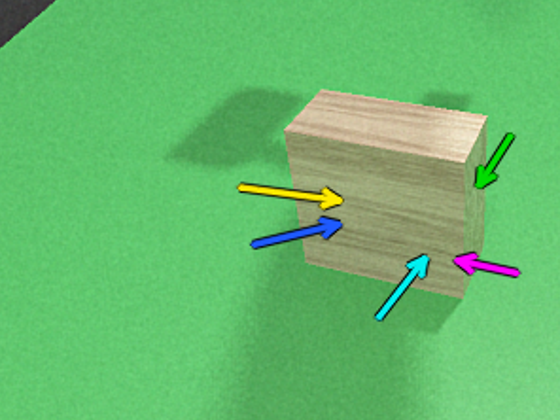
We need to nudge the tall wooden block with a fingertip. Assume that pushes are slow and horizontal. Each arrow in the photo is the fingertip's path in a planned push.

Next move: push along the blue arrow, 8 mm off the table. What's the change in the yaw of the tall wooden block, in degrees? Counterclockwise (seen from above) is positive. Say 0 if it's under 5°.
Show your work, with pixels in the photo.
The push goes from (254, 244) to (338, 224).
In the photo, it goes mostly right.
The center of mass is at (391, 193). Projected to the push's height, it's at (395, 240).
The push's line passes above the center of mass.
Pushing right, above the center of mass, turns it clockwise.
Answer: -9
